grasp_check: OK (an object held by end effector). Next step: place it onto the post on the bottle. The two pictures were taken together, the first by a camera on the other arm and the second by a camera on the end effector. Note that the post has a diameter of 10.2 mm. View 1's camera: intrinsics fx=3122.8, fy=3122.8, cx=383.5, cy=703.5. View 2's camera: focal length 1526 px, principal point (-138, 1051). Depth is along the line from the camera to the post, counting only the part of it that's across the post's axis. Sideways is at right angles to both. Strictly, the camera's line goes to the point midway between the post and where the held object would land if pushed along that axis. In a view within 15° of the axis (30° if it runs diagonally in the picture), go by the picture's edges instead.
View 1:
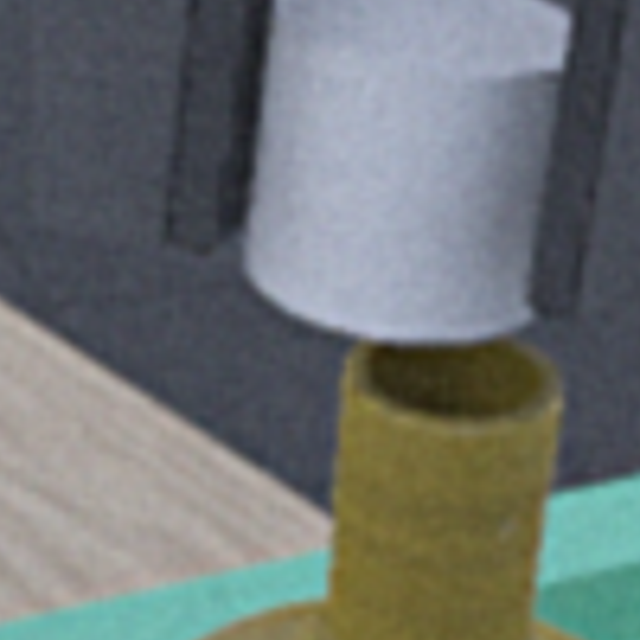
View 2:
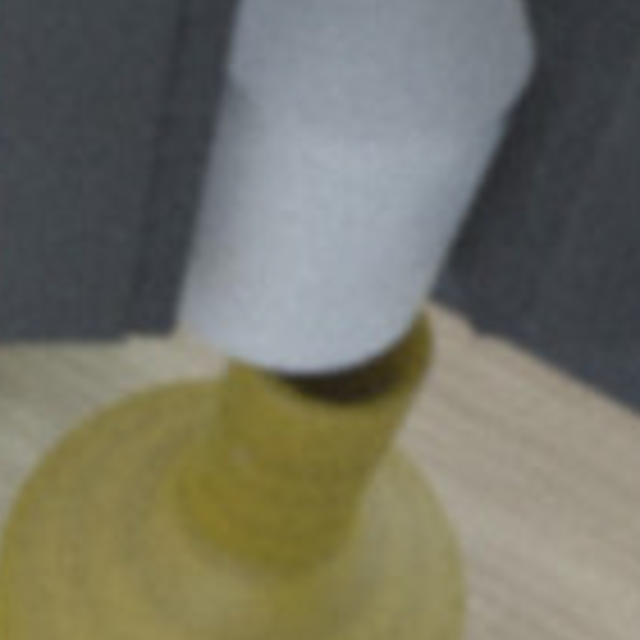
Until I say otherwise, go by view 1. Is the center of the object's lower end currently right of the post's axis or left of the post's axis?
Left
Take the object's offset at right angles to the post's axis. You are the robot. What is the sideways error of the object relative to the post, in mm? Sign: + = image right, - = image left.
-3.2 mm
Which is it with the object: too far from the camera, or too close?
Too far from the camera, 2.2 mm.
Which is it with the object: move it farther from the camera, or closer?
Move it closer to the camera, 2.2 mm.
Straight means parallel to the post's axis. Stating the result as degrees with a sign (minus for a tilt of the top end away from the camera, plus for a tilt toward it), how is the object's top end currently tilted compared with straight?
-5°
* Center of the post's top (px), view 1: (454, 373)
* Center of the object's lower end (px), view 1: (394, 281)
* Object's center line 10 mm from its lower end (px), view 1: (423, 75)
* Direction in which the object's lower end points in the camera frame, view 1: [-0.13, 0.85, 0.51]
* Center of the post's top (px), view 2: (338, 337)
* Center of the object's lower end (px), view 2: (286, 264)
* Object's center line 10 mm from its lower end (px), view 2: (350, 81)
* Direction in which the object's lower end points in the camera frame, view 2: [-0.02, 0.33, 0.94]
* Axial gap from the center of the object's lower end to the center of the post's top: 3.3 mm
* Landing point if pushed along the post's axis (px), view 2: (269, 310)
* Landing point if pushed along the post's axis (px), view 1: (388, 343)
